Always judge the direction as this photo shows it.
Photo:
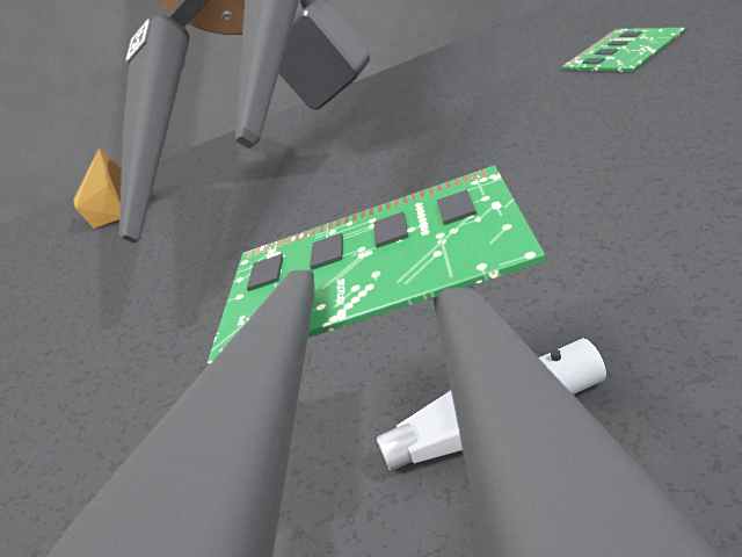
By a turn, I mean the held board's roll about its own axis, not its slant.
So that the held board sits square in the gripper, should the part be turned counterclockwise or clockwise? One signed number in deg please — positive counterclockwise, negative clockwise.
-19.2
